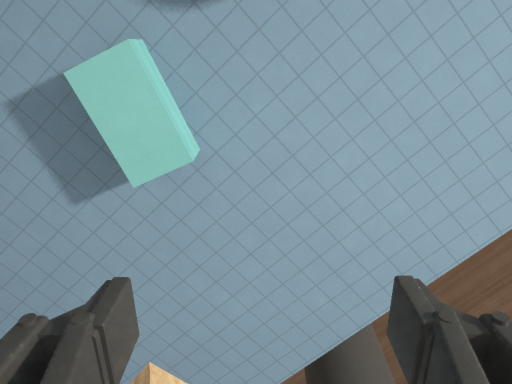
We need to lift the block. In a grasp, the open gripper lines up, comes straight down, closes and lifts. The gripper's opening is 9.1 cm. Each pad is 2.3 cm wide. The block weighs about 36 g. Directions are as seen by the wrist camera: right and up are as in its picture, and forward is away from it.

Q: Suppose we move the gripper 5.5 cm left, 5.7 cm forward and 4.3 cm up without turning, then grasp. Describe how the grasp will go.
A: It slips out as the fingers close.

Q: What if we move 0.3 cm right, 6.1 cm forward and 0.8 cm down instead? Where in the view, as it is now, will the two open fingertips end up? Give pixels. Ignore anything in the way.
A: (178, 286) and (354, 285)

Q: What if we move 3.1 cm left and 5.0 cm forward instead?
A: (106, 275) and (290, 274)

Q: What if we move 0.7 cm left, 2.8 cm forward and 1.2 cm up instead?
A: (139, 260) and (350, 259)

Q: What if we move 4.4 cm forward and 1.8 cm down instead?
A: (165, 315) and (356, 315)
